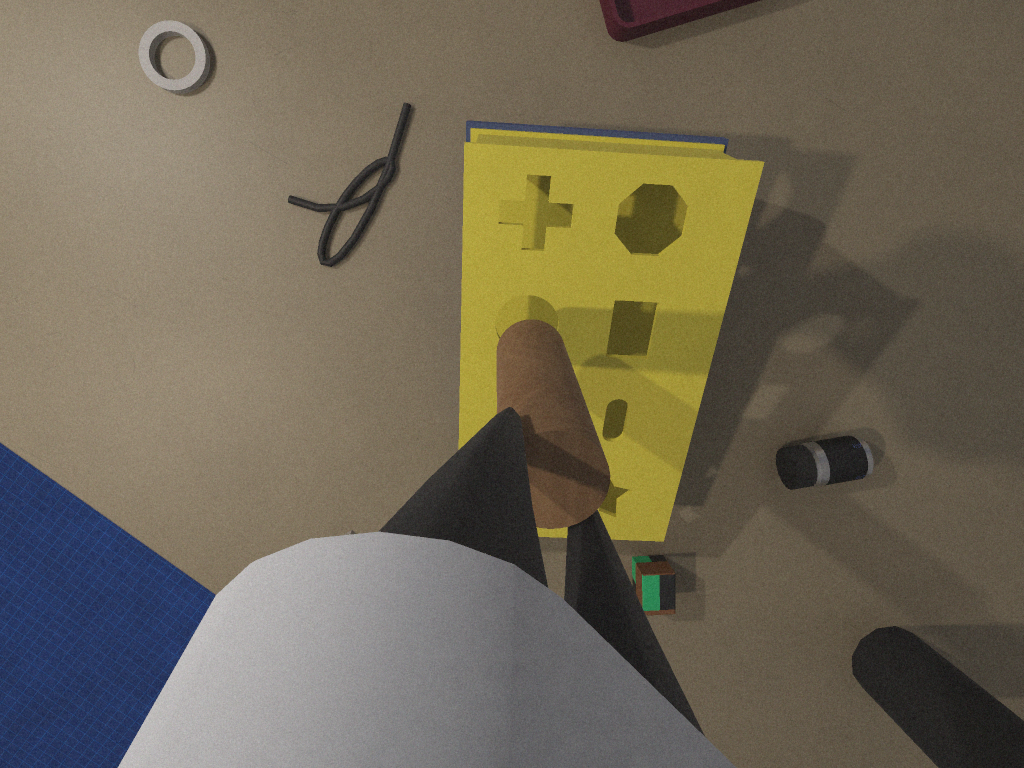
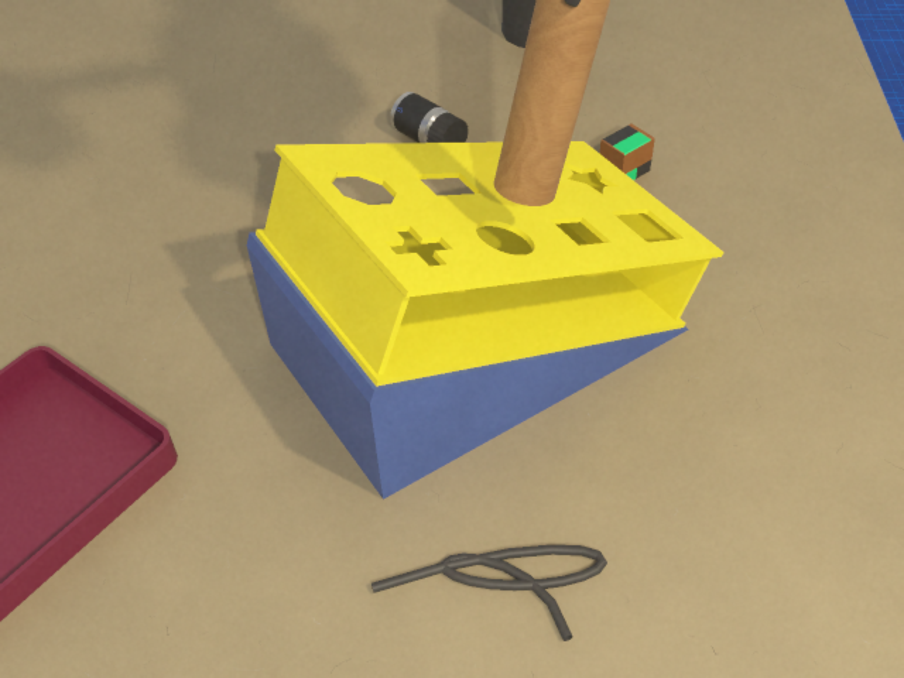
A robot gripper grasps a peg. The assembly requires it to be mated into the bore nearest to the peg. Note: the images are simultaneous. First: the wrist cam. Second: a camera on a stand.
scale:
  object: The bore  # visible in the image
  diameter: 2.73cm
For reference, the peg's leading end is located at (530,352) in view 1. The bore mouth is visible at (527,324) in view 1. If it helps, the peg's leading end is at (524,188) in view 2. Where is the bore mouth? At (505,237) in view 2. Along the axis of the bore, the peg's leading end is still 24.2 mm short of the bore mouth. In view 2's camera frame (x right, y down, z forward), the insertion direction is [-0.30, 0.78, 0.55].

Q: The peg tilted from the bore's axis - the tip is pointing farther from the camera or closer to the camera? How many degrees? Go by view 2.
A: 6.0 degrees farther

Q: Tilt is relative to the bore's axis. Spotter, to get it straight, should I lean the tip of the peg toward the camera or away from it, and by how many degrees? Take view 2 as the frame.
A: Toward the camera, 6.0°

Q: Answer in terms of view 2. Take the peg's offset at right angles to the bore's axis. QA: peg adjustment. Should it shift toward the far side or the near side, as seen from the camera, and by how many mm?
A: Near side, 1.1 mm

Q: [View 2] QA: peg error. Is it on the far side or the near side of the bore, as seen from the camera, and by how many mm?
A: Far side, 1.1 mm

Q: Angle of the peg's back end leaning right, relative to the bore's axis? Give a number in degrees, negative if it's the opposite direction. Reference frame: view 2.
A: -6.0

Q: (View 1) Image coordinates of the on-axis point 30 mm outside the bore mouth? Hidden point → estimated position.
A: (529,357)

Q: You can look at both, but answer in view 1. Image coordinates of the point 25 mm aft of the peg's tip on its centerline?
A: (534,374)

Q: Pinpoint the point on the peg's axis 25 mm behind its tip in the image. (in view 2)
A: (537,136)

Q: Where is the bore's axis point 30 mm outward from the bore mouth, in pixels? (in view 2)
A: (528,178)

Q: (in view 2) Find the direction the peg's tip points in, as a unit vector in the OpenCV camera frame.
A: [-0.17, 0.76, 0.63]

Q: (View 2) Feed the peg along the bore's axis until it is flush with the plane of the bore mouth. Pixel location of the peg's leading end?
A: (505,236)

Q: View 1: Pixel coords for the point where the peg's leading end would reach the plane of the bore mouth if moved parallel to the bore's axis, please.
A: (528,326)

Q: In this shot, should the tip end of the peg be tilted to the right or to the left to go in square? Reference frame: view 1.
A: It should be tilted to the right.

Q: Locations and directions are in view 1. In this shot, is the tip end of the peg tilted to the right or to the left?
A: It's tilted to the left.
